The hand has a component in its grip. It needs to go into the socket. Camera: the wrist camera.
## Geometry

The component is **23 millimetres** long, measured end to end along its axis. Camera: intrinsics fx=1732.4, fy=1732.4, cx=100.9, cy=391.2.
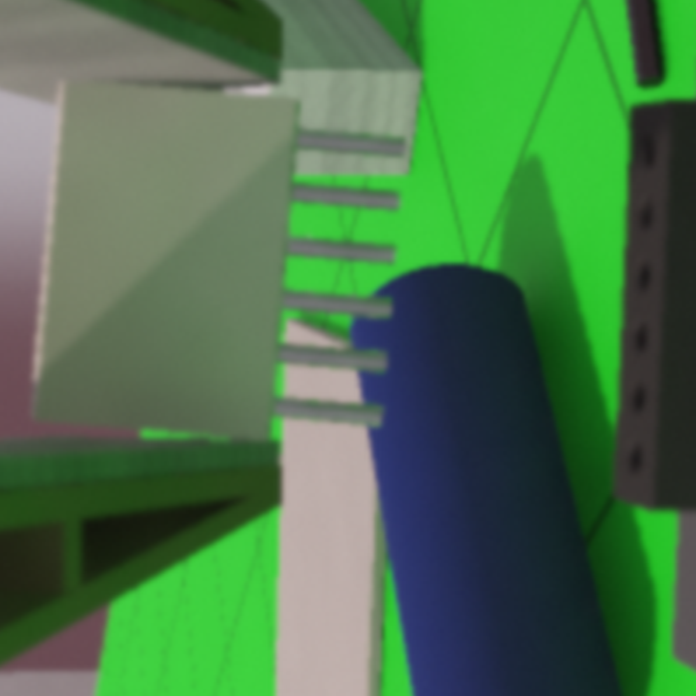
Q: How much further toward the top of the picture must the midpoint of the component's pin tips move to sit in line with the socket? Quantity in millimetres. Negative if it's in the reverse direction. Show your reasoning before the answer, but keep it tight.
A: Leading end at (392, 281), socket at (640, 305)
Gap along the axis ≈ 10.8 mm
Pushed straight in, it lands at (552, 282)
Its miss has a component of 22.2 px toward the top of the picture
Scale that way ≈ 16.28 px/mm
Offset = 22.2 / 16.28 = 1.4 mm
Answer: -1.4
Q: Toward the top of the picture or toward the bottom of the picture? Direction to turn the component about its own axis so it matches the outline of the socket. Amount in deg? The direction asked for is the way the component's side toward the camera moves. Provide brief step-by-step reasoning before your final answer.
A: Across its leading end, its midline runs from (380, 423) to (404, 139)
Matched to the socket, that would run from (378, 422) to (406, 138)
So it's rolled about 6° toward the top of the picture
Answer: Down, 6°
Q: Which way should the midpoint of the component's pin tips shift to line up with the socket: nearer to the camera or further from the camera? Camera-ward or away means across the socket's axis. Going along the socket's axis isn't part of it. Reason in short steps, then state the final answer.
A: Leading end at (392, 281), socket at (640, 305)
Gap along the axis ≈ 10.8 mm
Pushed straight in, it lands at (552, 282)
Its miss has a component of 88.1 px further from the camera
Scale that way ≈ 6.27 px/mm
Offset = 88.1 / 6.27 = 14.1 mm
Answer: Nearer
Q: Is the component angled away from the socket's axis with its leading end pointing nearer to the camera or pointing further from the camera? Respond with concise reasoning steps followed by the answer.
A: If it were straight, the component would be seen about 75° from end-on
It's seen about 83° from end-on
Its tail end leans 83 - 75 = 8° further from the camera, so its leading end points nearer to the camera
Answer: Nearer
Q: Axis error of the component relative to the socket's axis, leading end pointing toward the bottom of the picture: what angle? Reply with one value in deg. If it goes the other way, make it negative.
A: 4
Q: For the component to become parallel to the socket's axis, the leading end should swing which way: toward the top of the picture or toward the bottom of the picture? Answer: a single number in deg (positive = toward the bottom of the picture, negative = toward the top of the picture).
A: -4
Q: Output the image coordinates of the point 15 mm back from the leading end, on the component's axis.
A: (161, 262)
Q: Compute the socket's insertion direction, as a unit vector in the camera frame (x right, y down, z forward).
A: [0.99, 0.00, 0.10]
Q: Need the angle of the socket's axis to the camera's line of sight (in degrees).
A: 67°
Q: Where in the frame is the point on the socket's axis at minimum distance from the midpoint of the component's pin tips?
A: (458, 304)
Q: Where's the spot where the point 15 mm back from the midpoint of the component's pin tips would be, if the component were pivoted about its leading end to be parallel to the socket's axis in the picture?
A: (163, 280)
